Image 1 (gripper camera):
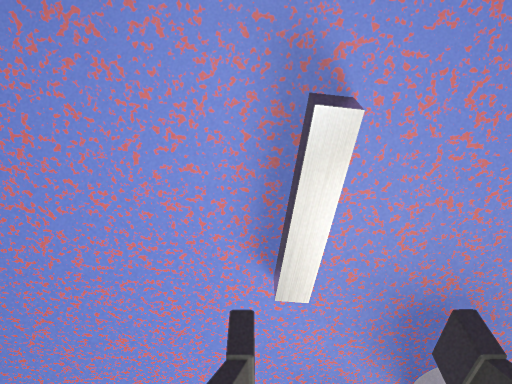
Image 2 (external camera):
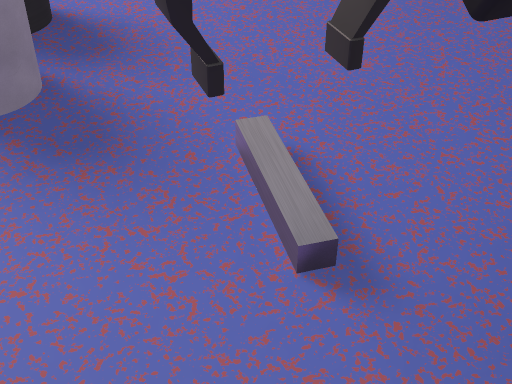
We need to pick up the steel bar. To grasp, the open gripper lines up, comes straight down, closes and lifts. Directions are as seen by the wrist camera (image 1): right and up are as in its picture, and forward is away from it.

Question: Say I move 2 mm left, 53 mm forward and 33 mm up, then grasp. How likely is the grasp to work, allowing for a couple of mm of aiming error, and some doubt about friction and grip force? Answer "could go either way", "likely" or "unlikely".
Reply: could go either way
